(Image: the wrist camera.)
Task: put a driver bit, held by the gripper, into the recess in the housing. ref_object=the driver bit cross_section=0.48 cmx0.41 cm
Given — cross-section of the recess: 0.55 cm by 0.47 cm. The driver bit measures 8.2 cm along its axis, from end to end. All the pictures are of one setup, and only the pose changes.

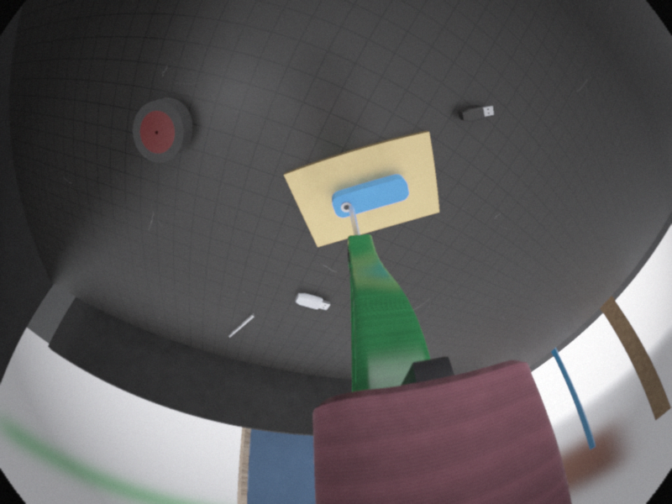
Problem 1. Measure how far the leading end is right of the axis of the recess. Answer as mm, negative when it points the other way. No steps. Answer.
3.8
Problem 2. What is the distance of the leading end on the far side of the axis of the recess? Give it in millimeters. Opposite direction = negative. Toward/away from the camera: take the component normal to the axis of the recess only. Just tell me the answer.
-0.3
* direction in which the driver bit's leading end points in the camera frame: [-0.05, -0.63, 0.77]

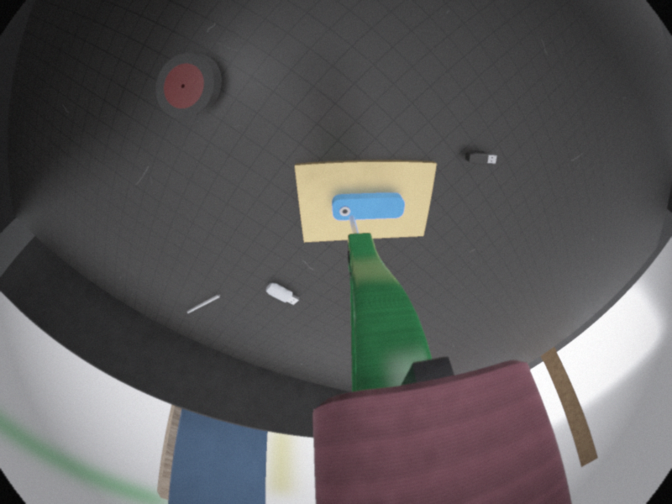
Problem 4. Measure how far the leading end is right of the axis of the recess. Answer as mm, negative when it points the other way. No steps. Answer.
4.9
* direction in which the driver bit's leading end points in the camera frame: [-0.04, -0.52, 0.85]
